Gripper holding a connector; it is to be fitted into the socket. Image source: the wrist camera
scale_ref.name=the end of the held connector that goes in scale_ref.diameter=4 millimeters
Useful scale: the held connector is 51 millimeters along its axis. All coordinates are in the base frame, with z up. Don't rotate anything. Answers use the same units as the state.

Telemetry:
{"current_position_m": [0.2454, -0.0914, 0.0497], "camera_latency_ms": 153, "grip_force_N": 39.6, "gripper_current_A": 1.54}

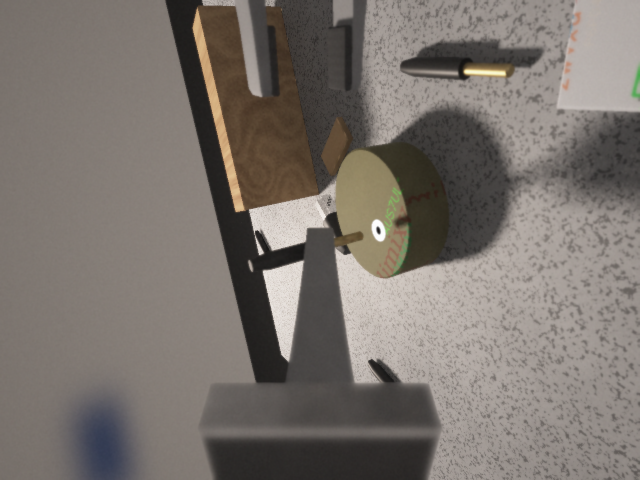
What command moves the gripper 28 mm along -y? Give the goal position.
[0.2454, -0.1194, 0.0497]
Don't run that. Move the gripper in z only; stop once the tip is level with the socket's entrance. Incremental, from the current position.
[0.0000, 0.0000, -0.0091]
